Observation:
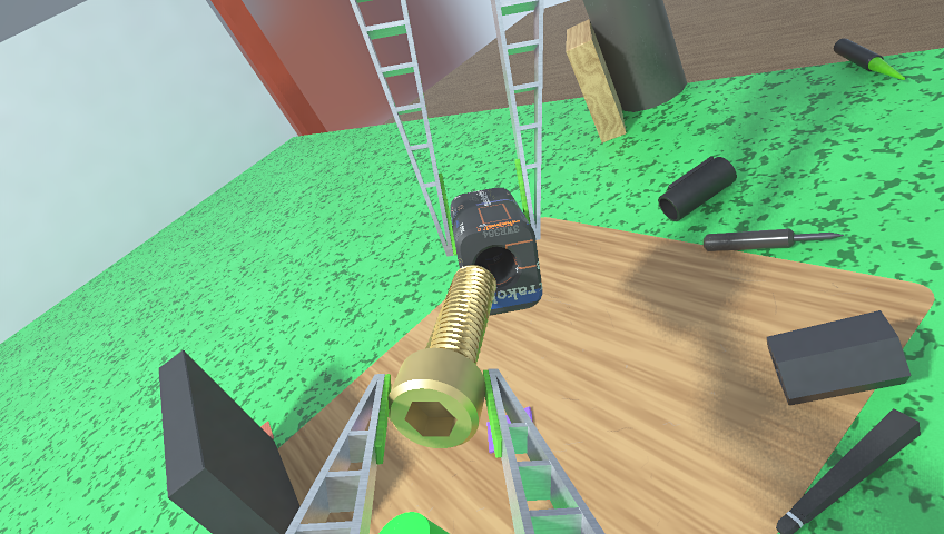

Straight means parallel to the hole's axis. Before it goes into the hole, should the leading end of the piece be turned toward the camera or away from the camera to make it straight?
away
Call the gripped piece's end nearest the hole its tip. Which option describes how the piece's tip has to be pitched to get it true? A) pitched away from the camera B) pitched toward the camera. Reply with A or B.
A
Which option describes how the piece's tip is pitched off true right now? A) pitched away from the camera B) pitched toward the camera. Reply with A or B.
B
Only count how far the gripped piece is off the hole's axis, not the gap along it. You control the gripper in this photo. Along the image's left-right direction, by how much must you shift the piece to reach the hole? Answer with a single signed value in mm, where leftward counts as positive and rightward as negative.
-8.8 mm
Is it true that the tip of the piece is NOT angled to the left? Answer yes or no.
yes
